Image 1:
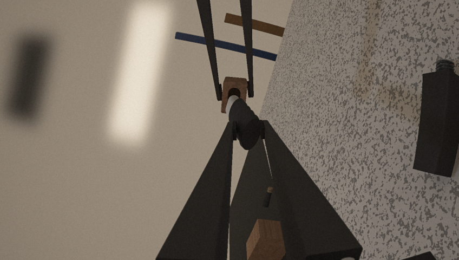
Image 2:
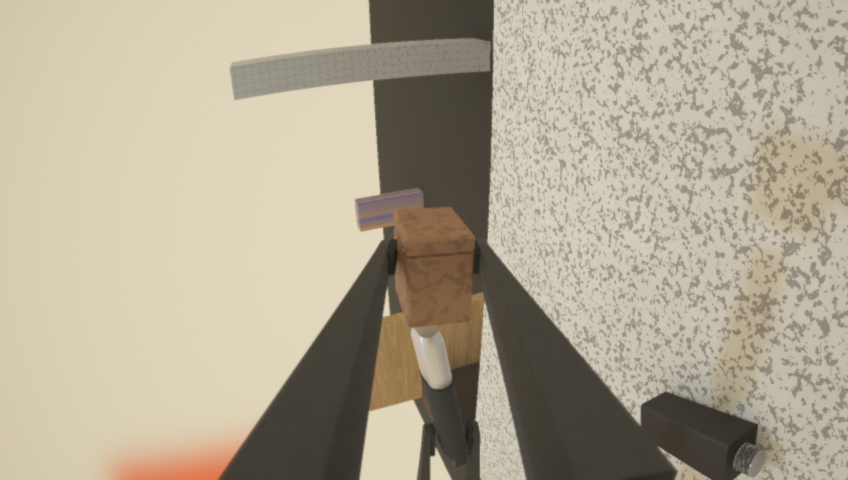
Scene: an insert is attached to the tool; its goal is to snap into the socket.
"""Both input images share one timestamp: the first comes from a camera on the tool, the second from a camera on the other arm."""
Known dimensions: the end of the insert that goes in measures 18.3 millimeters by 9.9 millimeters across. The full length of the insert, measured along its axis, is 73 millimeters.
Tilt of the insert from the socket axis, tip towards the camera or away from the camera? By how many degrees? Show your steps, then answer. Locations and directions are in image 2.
Tip at [424, 328]
50 mm back along its center line: [445, 415]
If it were straight, that would be at [424, 419]
The difference has a component of 3.3 px away from the camera
At about 1.52 px/mm, that's 3.3 / 1.52 = 2.2 mm
Its tail end leans asin(2.2 / 50) = 3° that way, so its tip points towards the camera
Answer: 3° towards

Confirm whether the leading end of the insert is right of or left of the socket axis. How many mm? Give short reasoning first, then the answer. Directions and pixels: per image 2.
Tip at [424, 328], socket at [430, 303]
Gap along the axis ≈ 12.4 mm
Pushed straight in, it lands at [425, 300]
Its miss has a component of 5.8 px left
Scale that way ≈ 2.67 px/mm
Offset = 5.8 / 2.67 = 2.2 mm
Answer: 2.2 mm left

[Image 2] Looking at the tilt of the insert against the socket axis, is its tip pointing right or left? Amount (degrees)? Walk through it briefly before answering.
Tip at [424, 328]
50 mm back along its center line: [445, 415]
If it were straight, that would be at [424, 419]
The difference has a component of 21.3 px right
At about 2.23 px/mm, that's 21.3 / 2.23 = 9.6 mm
Its tail end leans asin(9.6 / 50) = 11° that way, so its tip points left
Answer: 11° left

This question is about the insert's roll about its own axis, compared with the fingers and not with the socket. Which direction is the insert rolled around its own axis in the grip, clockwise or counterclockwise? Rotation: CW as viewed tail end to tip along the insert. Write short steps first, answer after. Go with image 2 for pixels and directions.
Across its tip, its midline runs from [416, 331] to [433, 324]
Square in the fingers, that would run from [415, 329] to [434, 326]
So it's rolled about 20° clockwise
Answer: Clockwise

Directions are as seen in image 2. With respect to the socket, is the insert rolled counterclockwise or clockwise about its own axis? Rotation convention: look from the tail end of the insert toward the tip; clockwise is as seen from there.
Clockwise

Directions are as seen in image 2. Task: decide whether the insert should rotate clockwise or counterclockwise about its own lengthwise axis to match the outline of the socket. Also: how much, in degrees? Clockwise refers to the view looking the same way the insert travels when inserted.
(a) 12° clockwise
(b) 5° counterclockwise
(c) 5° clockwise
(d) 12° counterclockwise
d

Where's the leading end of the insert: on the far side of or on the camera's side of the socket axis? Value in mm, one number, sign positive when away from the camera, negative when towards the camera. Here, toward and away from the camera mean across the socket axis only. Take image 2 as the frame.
2.1

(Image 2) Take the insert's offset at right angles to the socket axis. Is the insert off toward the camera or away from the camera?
away from the camera
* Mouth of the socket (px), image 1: [234, 98]
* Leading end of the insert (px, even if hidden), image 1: [231, 103]
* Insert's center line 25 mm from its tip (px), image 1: [236, 112]
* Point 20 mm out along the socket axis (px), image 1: [233, 103]
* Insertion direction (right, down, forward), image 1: [0.04, -0.34, 0.94]
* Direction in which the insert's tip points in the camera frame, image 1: [-0.16, -0.35, 0.92]
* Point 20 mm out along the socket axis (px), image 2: [430, 347]
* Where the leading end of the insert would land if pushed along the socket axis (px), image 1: [232, 100]
